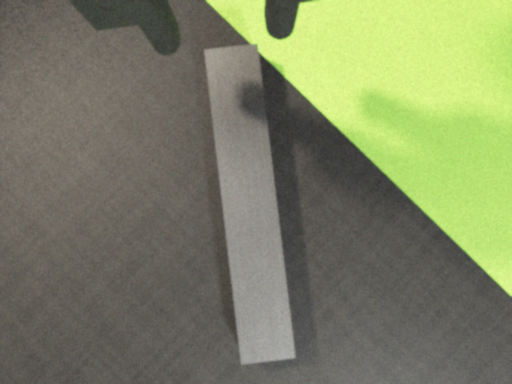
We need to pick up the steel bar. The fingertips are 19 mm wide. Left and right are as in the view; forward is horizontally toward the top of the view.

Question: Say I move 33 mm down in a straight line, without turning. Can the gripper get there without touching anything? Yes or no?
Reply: Yes
